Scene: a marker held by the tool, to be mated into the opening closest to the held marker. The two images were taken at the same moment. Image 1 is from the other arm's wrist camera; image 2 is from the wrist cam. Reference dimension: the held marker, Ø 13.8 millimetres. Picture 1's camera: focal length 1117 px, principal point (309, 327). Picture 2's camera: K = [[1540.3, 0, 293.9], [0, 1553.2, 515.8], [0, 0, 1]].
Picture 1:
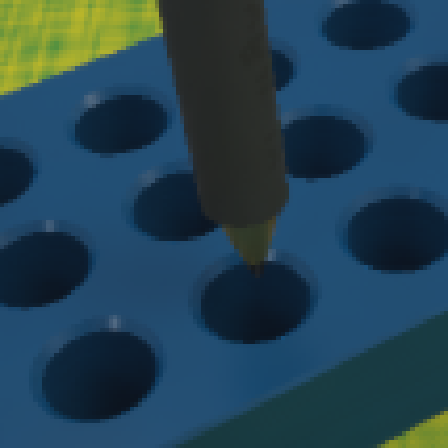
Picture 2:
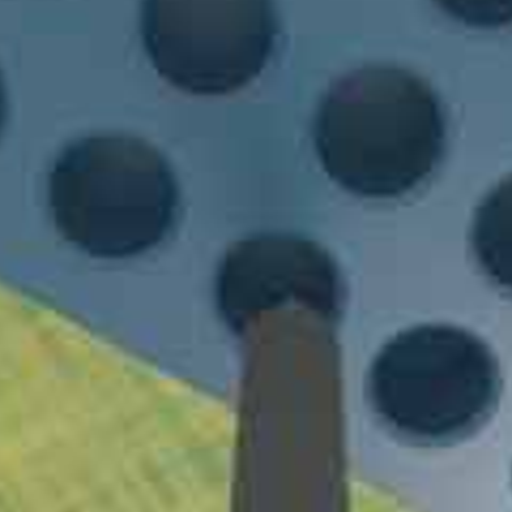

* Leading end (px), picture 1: (258, 273)
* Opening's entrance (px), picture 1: (254, 294)
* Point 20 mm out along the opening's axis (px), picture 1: (238, 207)
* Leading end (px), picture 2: (291, 303)
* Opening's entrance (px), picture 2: (277, 297)
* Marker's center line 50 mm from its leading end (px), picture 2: (290, 458)
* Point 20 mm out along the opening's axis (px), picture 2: (275, 350)
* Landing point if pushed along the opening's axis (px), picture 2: (291, 296)
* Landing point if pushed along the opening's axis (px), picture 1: (260, 285)
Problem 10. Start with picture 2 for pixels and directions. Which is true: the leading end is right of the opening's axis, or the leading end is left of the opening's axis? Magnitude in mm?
Right, 2.2 mm
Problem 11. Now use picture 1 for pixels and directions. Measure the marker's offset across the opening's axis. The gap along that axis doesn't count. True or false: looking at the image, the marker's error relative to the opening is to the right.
True
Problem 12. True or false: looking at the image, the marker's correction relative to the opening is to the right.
False
